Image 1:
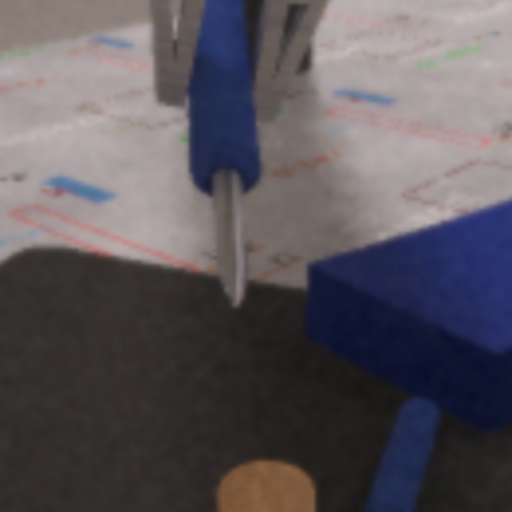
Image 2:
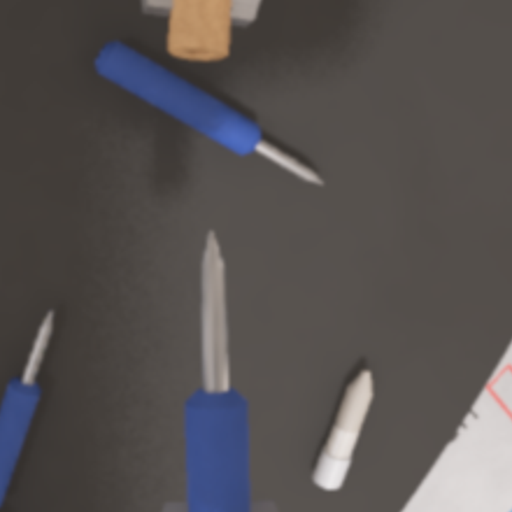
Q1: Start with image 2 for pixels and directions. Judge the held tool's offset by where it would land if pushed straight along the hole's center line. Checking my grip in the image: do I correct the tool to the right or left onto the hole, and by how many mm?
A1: Left, 3.9 mm

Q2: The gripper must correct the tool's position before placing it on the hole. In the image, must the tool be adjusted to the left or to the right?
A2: To the left

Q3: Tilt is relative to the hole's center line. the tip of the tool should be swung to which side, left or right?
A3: right

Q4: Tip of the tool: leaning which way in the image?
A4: Left

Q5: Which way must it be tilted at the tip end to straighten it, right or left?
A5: right

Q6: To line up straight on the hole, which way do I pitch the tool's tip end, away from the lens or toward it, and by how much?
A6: Toward the lens, 3.0°

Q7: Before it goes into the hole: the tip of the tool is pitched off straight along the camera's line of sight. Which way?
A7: Away from the lens

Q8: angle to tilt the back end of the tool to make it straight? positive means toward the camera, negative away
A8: -3.0°
